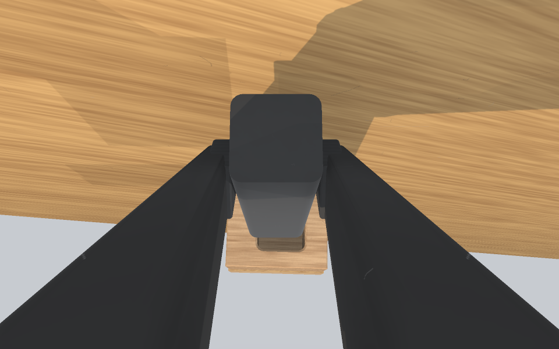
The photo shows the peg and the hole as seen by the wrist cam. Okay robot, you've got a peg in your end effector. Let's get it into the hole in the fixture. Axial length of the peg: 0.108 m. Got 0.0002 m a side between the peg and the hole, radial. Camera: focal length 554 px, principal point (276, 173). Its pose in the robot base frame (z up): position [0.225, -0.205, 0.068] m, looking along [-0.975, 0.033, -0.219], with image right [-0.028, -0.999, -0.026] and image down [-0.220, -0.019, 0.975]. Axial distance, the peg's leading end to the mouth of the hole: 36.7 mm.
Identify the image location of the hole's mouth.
(281, 225)
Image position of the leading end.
(276, 210)
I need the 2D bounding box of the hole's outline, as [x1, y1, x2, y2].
[257, 201, 305, 250]
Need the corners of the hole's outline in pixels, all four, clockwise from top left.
(258, 201), (305, 203), (305, 250), (257, 249)
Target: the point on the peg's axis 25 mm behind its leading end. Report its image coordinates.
(276, 199)
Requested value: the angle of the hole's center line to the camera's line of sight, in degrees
7
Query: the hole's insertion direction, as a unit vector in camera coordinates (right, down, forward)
[-0.01, 0.22, 0.98]
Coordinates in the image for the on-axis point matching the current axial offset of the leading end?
(283, 215)
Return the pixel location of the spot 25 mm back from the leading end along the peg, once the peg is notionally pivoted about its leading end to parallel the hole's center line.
(276, 201)
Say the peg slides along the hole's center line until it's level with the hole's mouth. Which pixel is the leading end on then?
(275, 221)
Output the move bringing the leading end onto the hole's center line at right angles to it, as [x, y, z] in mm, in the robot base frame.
[-0.1, -3.2, 2.0]
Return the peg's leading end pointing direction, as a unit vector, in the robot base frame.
[-1.00, 0.03, 0.02]
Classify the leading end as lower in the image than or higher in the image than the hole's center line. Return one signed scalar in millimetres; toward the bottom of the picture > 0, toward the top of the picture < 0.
-2
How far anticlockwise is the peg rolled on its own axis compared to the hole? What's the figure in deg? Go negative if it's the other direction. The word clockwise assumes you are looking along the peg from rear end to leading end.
1
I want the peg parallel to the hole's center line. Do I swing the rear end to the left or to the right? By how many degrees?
0 deg
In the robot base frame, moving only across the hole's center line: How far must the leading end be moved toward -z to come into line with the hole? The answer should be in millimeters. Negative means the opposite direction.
-2
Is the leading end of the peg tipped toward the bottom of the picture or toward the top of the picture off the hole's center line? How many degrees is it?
1 deg down
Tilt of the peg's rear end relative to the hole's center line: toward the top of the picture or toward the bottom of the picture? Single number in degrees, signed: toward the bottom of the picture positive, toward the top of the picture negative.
-1
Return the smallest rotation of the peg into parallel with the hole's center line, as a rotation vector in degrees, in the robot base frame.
[0, -1, 0]
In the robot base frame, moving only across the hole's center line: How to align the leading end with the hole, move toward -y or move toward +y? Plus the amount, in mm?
3 mm -y
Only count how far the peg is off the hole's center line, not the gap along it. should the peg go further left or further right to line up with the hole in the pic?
further right
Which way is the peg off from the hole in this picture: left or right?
left
